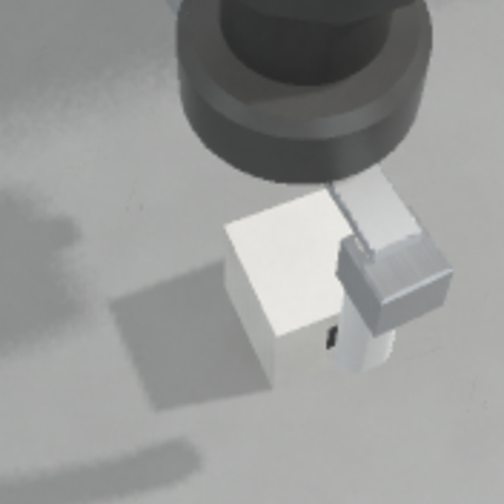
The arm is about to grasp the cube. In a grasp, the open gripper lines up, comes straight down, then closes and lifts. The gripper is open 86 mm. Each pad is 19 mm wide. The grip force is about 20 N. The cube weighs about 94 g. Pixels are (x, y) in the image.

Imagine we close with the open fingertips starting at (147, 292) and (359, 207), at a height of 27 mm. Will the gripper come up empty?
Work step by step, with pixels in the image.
Way in: clear.
The fingers overlap it by 20 mm from their tips.
Width at the pads: 47 mm
Once gripped, the pads press on it head-on.
Weight: about 94 g
Center of mass: (308, 287), 20 mm horizontally from the middle of where it's gripped
The pads can hold that.
Answer: No.
